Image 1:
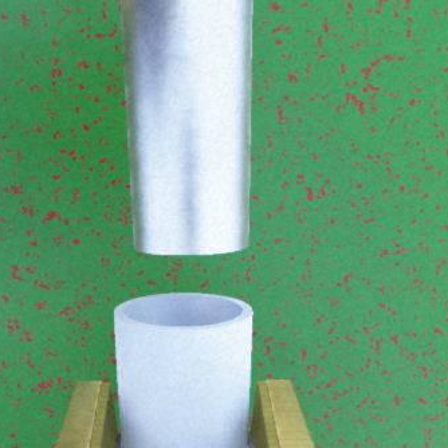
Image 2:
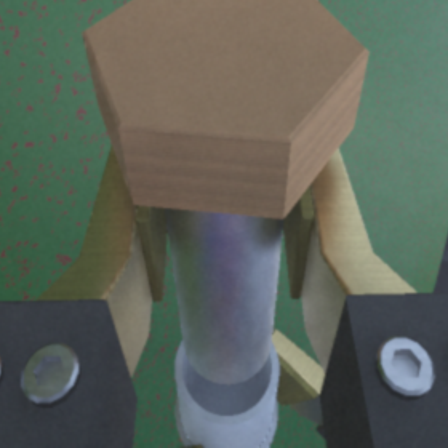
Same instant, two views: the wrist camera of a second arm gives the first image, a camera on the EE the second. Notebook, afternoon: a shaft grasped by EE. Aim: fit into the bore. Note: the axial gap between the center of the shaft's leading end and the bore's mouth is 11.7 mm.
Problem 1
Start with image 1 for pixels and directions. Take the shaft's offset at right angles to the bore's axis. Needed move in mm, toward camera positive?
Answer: 1 mm
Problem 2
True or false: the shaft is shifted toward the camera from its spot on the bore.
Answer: False
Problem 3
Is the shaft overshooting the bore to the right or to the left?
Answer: right
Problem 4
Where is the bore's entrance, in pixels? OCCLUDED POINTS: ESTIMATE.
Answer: [183, 308]
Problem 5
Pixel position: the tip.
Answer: [191, 246]
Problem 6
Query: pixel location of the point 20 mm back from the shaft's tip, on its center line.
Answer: [188, 130]
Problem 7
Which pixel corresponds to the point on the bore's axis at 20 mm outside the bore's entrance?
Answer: [182, 200]
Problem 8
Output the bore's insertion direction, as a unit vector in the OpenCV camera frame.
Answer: [0.01, 0.96, 0.29]
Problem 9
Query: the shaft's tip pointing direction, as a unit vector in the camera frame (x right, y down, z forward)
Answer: [0.03, 0.96, 0.29]
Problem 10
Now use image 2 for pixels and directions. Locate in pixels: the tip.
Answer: [227, 336]
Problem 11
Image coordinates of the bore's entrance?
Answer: [227, 365]
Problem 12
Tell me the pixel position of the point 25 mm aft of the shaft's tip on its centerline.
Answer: [226, 284]
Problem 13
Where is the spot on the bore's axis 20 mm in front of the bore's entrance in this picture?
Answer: [227, 328]
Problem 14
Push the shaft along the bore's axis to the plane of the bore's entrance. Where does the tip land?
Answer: [227, 357]
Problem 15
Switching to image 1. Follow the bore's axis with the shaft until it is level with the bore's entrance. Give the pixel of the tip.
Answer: [191, 307]
